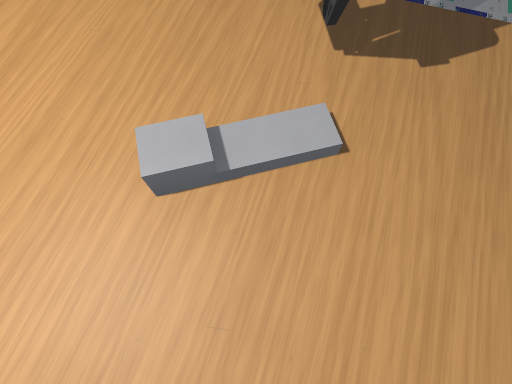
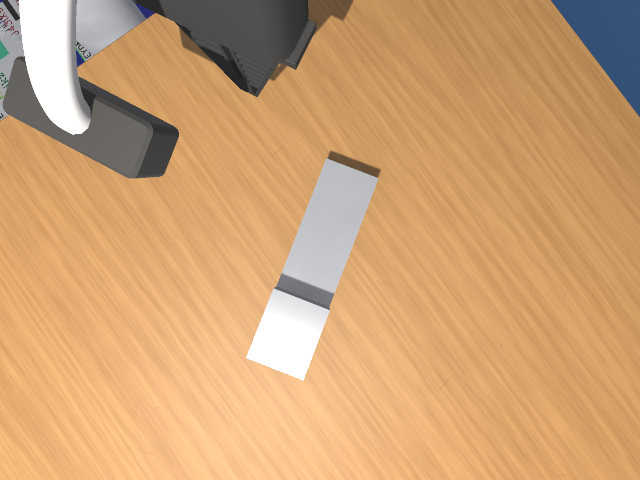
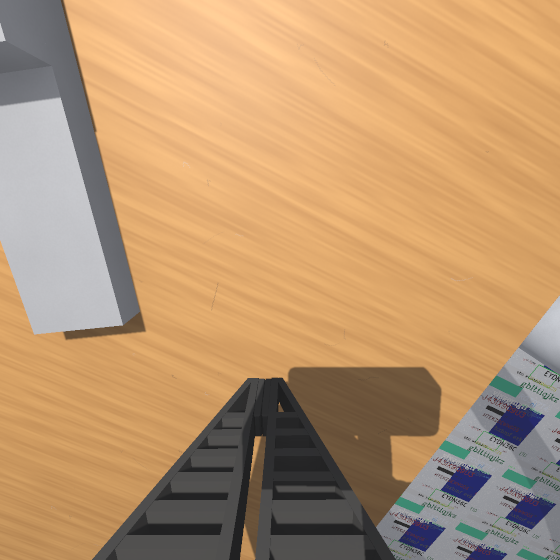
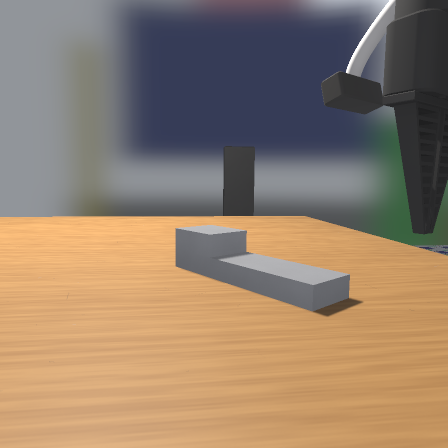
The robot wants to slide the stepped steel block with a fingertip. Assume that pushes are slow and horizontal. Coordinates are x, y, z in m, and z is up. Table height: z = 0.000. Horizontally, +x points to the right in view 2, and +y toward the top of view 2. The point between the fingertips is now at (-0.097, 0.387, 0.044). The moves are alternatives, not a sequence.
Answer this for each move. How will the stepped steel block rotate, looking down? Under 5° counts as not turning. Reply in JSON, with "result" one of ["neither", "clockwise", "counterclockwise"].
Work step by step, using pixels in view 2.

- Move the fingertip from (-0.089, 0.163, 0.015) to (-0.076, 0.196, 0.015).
Center of mass: (308, 281)
Path: (266, 391) to (282, 348)
The line of the push goes through the center of mass.
That leaves almost no lever to turn it.
Answer: {"result": "neither"}

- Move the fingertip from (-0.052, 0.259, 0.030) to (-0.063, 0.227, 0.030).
Center of mass: (308, 281)
Path: (314, 266) to (299, 310)
Looking along the push, its line passes 0.001 m left of the center of mass.
That leaves almost no lever to turn it.
Answer: {"result": "neither"}

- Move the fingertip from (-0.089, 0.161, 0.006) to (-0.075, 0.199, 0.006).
Center of mass: (308, 281)
Path: (267, 389) to (285, 341)
The line of the push goes through the center of mass.
That leaves almost no lever to turn it.
Answer: {"result": "neither"}
